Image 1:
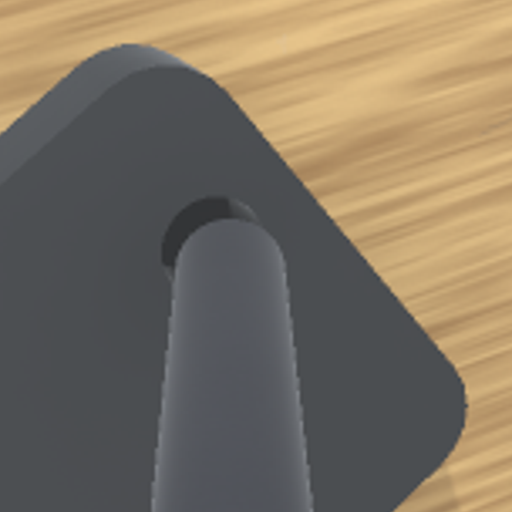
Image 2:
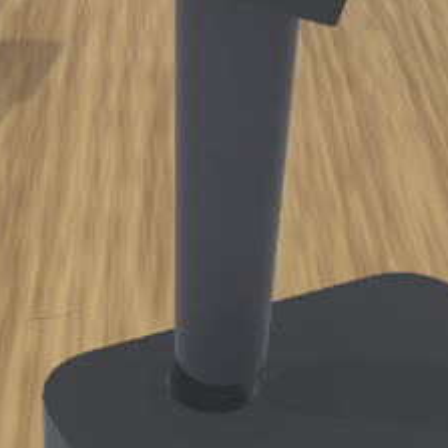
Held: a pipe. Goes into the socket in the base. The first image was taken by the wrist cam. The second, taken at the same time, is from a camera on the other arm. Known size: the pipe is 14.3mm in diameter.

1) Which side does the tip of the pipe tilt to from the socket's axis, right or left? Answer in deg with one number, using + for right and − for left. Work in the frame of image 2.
1

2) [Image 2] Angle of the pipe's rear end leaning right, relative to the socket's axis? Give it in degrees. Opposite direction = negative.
-1
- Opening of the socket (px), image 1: [213, 248]
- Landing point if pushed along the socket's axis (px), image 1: [213, 254]
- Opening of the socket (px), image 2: [212, 382]
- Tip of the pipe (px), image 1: [230, 270]
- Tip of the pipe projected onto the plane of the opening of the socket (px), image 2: [217, 383]

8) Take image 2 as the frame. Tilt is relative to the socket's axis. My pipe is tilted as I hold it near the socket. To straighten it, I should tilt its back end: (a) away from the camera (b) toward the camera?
a
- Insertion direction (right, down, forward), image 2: [-0.01, 0.85, 0.52]
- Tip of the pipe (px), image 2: [220, 346]
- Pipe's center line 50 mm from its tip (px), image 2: [231, 120]

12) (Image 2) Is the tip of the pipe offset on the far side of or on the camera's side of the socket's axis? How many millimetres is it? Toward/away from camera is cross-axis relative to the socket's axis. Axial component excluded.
Camera's side, 0.1 mm

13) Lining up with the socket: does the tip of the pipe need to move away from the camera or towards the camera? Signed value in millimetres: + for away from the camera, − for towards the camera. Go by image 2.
0.1

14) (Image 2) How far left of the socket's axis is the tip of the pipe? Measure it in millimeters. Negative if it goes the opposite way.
-0.9

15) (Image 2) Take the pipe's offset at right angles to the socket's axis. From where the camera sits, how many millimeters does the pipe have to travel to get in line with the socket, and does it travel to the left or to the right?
0.9 mm, to the left
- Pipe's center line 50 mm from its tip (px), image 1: [231, 447]
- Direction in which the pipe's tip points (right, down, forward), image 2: [0.05, 0.65, 0.76]
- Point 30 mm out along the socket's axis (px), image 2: [223, 222]
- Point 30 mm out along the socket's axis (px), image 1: [291, 322]

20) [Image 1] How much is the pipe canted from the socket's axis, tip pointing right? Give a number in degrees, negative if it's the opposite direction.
18

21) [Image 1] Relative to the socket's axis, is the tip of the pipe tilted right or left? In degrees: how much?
Right, 18°
